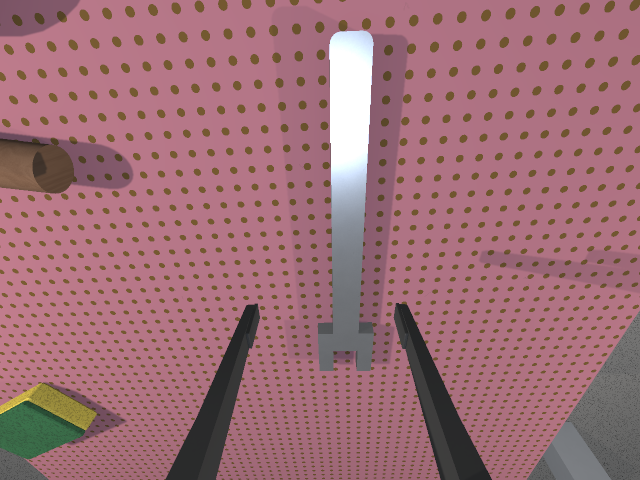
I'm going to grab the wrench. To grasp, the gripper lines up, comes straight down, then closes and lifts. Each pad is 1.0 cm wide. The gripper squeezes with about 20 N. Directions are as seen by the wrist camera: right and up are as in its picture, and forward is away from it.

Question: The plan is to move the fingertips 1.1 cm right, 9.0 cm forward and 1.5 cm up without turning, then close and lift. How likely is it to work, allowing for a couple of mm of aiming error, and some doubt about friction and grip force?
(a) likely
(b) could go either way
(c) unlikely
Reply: a

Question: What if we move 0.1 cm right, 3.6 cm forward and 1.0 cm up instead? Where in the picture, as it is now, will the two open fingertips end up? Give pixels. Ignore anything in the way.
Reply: [273, 279] and [381, 279]

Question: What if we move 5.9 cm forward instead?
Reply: [276, 290] and [372, 289]

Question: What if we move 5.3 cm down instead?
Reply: [259, 416] and [394, 417]

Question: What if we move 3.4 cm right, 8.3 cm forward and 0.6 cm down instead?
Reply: [324, 292] and [410, 292]

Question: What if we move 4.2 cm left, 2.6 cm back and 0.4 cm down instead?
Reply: [142, 336] and [306, 336]

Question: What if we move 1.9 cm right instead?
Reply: [297, 310] and [432, 310]

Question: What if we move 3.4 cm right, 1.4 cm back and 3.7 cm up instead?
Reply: [327, 235] and [478, 234]

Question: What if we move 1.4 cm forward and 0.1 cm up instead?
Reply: [264, 302] and [387, 301]
